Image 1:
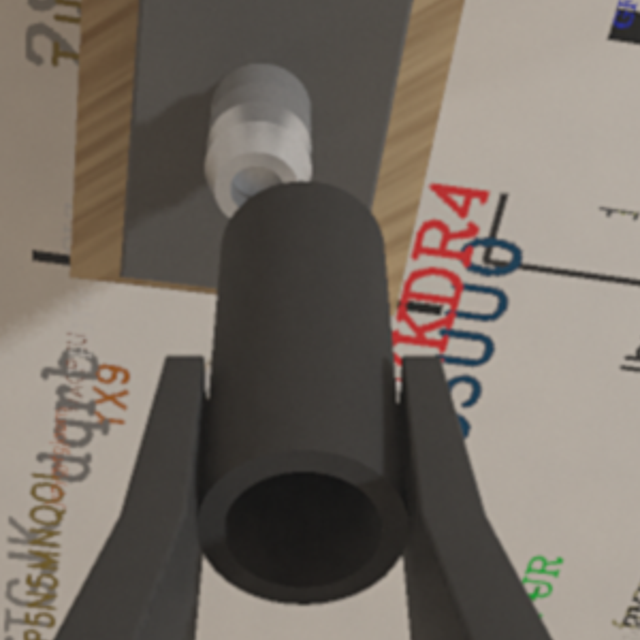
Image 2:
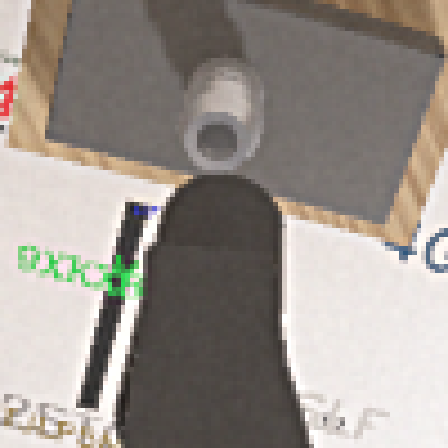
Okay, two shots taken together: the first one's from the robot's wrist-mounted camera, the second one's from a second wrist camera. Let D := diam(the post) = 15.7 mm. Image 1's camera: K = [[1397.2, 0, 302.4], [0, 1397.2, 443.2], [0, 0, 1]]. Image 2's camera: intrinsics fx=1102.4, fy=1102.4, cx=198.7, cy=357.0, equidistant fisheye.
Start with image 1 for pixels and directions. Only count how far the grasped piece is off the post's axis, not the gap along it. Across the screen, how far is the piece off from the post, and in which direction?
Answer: 6.5 mm to the right
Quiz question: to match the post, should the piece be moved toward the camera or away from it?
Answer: Away from it
